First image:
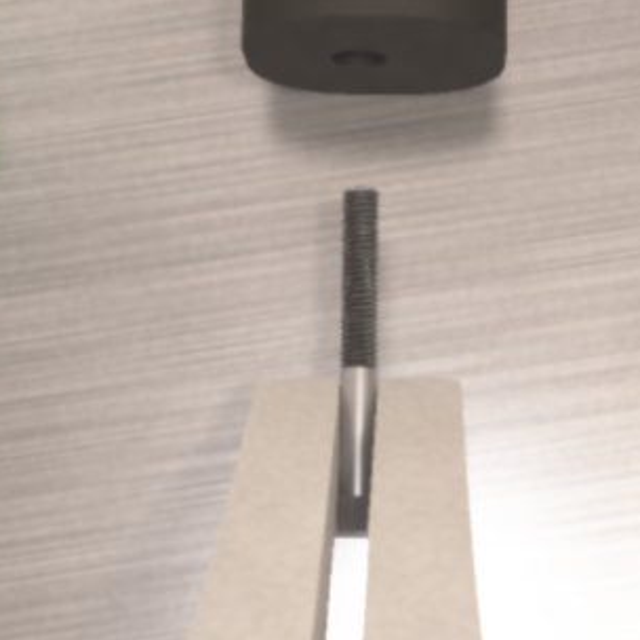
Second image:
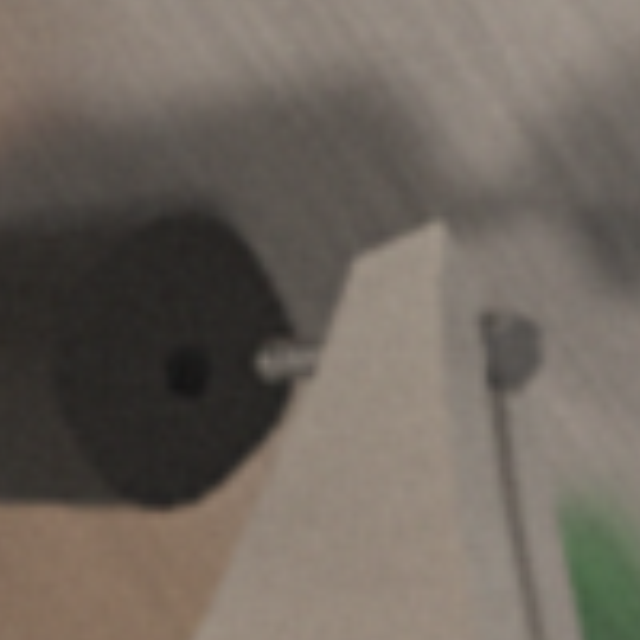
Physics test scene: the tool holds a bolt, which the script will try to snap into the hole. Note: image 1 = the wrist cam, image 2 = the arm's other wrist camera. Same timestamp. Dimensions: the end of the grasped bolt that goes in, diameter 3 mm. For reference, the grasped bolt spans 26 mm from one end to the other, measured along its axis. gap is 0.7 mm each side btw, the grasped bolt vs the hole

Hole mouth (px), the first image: (359,58)
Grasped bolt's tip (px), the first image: (361,191)
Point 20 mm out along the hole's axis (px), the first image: (355,311)
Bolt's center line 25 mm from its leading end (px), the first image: (357,519)
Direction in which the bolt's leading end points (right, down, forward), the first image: [-0.01, -0.97, 0.23]
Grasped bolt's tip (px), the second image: (274,360)
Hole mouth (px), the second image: (188,370)
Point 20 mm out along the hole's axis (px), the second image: (353,365)
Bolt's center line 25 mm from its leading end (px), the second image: (505,350)
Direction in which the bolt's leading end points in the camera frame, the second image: [-0.71, 0.17, 0.68]
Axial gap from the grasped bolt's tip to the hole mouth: 10.5 mm
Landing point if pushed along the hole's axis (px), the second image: (191,364)
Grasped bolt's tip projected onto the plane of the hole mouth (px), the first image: (363,60)

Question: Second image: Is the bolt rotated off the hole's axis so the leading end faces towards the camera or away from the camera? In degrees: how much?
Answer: Away, 0.1°

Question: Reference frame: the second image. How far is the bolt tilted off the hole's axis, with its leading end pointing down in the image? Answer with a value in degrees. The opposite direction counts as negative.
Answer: 0.1

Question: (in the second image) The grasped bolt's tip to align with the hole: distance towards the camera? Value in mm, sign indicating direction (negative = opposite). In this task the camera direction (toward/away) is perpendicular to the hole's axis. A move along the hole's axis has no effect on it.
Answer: 0.2
